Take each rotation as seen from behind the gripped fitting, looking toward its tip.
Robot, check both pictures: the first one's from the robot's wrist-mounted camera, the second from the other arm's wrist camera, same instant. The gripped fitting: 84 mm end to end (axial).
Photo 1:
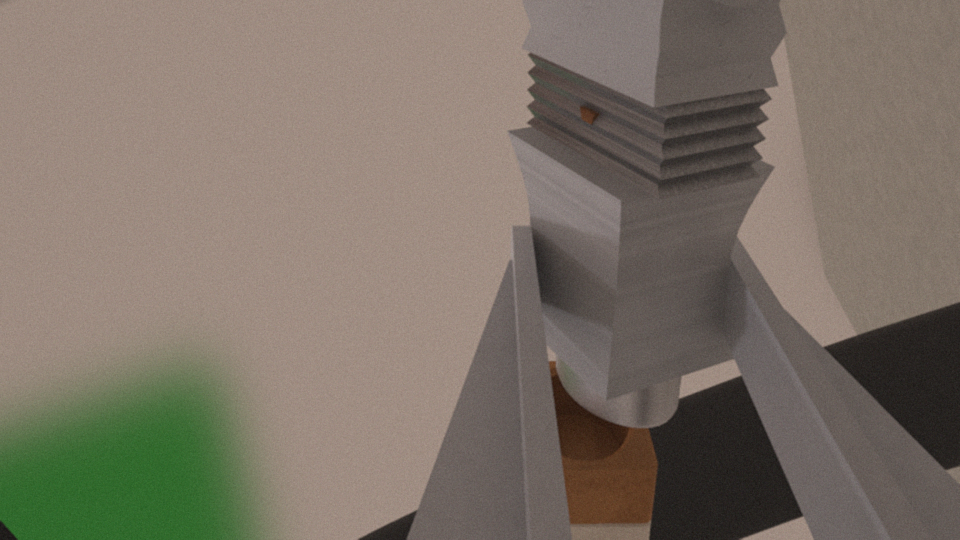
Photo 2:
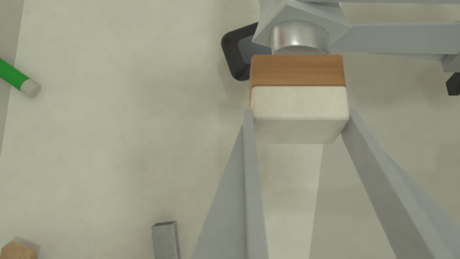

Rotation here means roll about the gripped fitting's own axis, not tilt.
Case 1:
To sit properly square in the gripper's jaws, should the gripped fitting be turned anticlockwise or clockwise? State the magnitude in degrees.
27° clockwise
